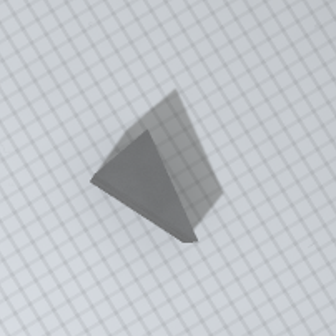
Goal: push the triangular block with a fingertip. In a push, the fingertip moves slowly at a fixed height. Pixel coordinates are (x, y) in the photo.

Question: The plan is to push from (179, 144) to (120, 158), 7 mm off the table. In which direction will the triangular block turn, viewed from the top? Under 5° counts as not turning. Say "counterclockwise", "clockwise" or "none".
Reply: counterclockwise
